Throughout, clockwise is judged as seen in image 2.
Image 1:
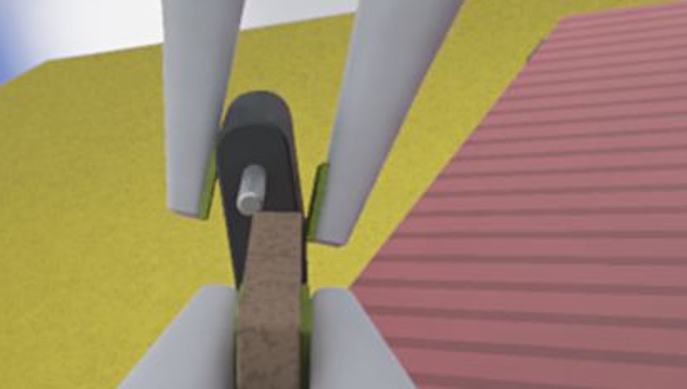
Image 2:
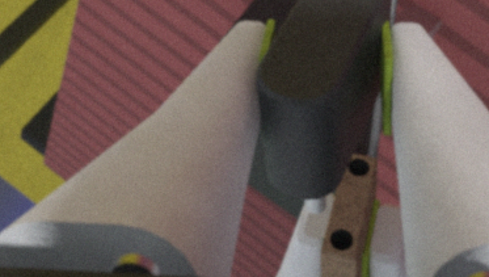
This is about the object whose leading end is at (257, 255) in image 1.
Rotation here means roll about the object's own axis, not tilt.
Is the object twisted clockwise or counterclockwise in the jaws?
Clockwise

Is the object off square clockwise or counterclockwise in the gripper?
Clockwise
